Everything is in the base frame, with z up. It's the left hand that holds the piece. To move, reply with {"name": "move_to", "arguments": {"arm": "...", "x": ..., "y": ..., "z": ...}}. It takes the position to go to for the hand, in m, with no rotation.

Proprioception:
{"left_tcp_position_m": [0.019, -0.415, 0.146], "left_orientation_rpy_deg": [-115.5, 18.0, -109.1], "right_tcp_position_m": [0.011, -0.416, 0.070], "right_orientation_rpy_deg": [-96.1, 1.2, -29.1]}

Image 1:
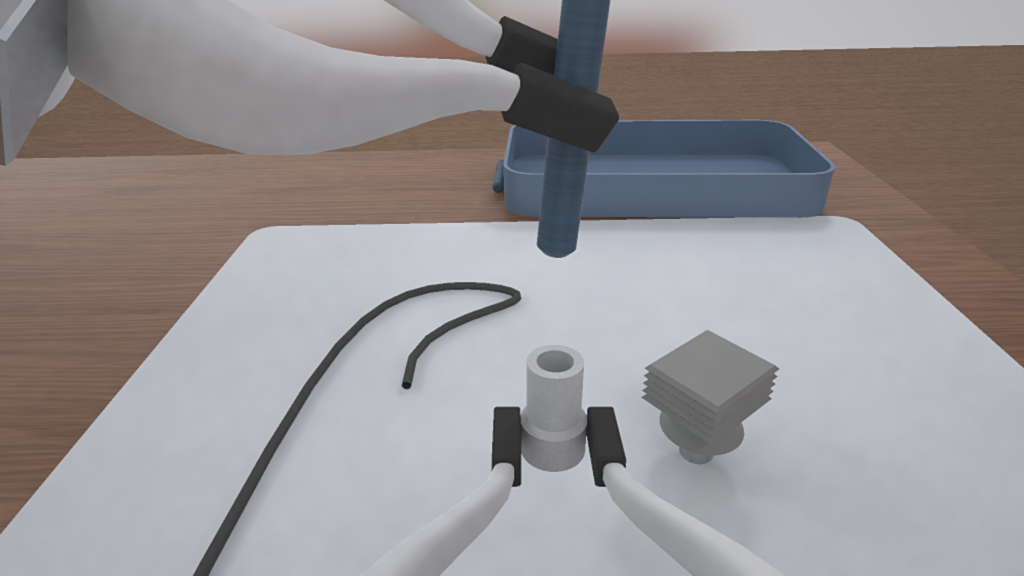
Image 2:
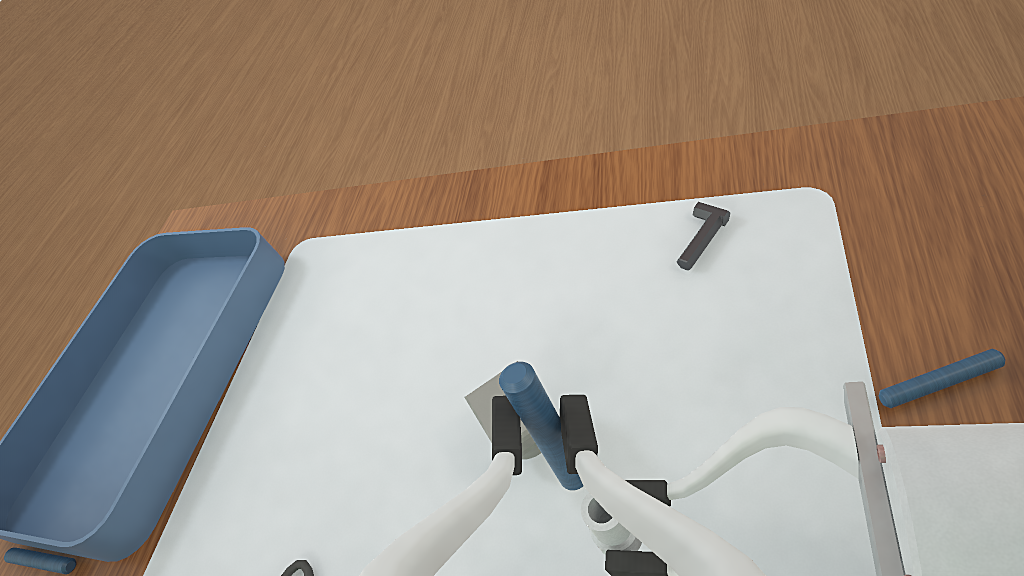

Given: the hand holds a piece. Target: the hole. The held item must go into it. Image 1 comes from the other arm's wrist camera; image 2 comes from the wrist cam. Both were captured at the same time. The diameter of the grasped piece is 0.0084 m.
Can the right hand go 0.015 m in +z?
{"name": "move_to", "arguments": {"arm": "right", "x": 0.011, "y": -0.416, "z": 0.085}}
